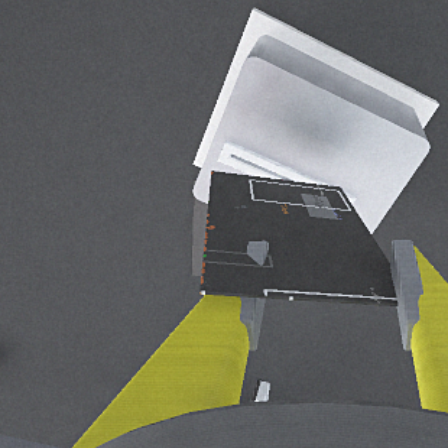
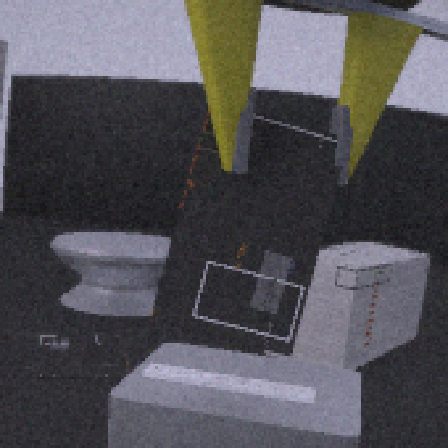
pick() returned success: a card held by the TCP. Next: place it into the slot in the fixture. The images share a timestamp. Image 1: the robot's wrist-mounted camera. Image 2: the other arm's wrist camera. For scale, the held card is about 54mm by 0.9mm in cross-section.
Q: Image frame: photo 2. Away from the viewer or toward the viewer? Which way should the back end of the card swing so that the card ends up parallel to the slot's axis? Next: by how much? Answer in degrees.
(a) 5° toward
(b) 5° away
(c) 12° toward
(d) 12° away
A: c
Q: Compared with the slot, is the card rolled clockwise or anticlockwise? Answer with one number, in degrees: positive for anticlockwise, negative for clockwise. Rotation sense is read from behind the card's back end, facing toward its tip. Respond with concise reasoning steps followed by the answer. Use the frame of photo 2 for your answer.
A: Across its tip, its midline runs from [153, 321] to [287, 356]
Matched to the slot, that would run from [155, 321] to [288, 357]
So it's rolled about 14° anticlockwise
Answer: 14
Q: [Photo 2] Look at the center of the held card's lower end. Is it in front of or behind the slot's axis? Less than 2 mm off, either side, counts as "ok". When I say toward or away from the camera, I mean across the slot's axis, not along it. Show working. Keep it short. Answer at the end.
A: Photo 2: tip at [220, 338], slot at [230, 379]
Photo 1: tip at [278, 179], slot at [288, 180]
Let g be the gap along the axis, d the offset away from photo 2's camera, and s the offset to the right in photo 2
s ≈ -4.9 mm
In photo 2 it looks 14.5 mm out along the axis: 0.94 g + 0.33 d = 14.5
In photo 1 it looks 0.3 mm out along the axis: 0.5 g - 0.86 d + 0.09 s = 0.3
Solving: g = 13.1 mm, d = 6.7 mm
Answer: behind
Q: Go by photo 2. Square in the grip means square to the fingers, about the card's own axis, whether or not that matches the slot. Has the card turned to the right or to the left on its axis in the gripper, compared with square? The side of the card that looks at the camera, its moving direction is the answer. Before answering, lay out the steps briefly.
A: Across its tip, its midline runs from [153, 321] to [287, 356]
Square in the fingers, that would run from [154, 322] to [282, 354]
So it's rolled about 13° to the left
Answer: left
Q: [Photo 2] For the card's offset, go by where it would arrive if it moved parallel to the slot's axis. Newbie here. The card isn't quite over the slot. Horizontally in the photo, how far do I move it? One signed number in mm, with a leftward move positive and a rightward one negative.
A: -4.9 mm
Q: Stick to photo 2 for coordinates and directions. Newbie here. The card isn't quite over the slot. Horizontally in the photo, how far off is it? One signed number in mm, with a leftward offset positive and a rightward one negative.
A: +4.9 mm
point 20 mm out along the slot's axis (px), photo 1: [284, 204]
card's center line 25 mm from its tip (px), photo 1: [285, 203]
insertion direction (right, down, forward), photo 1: [0.03, -0.53, 0.85]
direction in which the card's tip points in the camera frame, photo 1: [-0.18, -0.38, 0.91]
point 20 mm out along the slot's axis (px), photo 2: [235, 326]
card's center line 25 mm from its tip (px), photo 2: [238, 273]
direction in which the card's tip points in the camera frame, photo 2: [-0.26, 0.96, 0.09]
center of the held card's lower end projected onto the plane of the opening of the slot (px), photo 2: [217, 372]
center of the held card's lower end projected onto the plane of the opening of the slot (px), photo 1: [281, 165]
